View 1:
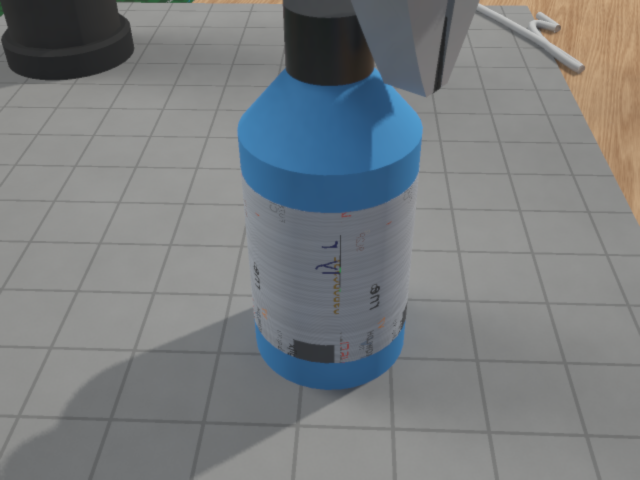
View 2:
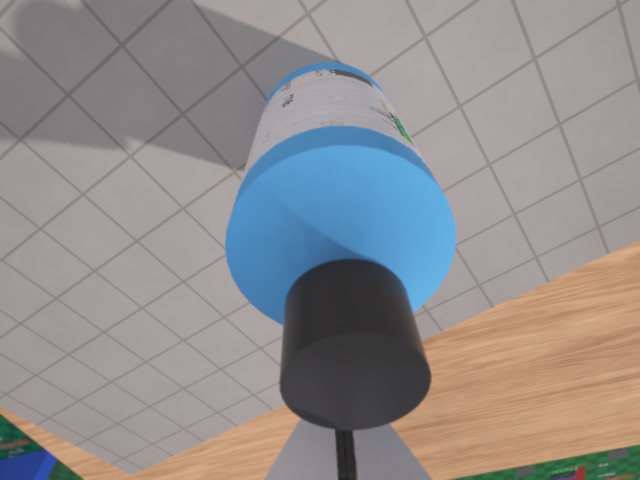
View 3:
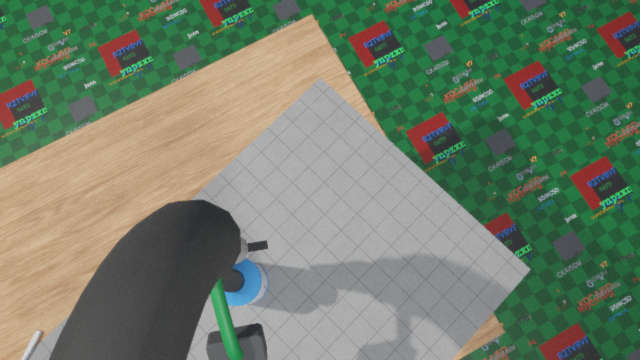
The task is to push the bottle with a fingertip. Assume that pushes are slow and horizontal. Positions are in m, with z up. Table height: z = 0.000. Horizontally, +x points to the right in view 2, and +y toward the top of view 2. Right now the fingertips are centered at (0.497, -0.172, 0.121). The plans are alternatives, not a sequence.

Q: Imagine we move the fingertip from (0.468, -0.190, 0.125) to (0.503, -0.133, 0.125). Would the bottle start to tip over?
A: Yes

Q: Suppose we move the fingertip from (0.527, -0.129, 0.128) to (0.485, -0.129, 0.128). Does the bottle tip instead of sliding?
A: Yes.

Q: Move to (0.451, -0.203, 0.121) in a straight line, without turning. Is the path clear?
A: Yes.
